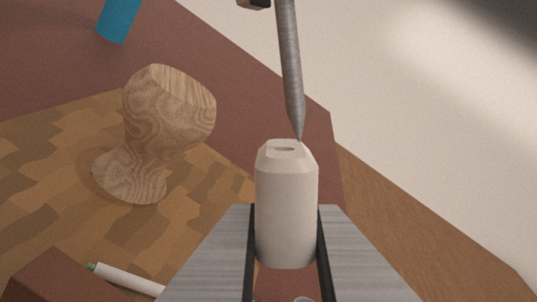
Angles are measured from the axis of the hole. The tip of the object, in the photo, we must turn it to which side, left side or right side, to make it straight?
left

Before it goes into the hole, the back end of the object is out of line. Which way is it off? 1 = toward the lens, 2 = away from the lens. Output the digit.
2

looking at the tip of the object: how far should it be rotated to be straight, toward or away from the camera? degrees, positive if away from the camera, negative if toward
+7°

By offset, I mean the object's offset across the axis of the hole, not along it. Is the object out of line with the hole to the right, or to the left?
right

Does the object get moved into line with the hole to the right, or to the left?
left

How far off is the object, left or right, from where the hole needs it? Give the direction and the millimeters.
3.4 mm right
